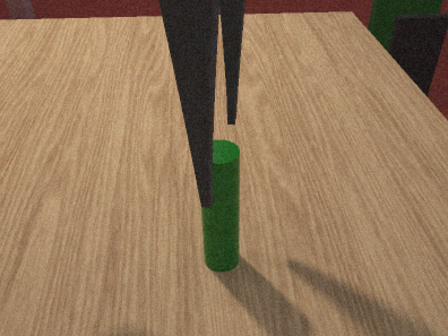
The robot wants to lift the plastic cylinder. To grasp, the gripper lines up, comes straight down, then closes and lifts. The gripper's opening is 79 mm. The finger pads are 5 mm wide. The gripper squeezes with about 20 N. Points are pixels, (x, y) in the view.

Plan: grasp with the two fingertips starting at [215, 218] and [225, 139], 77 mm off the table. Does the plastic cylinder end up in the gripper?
Yes
